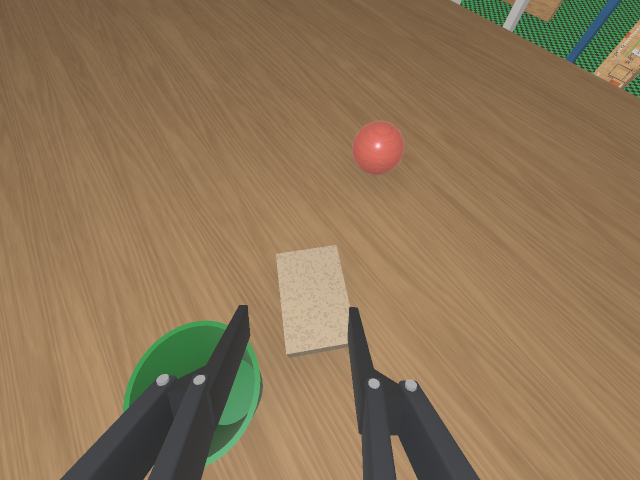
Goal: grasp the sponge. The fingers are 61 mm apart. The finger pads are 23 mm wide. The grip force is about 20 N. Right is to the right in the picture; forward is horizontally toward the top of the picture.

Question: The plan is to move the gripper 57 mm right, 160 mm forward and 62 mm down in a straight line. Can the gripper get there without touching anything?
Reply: Yes.
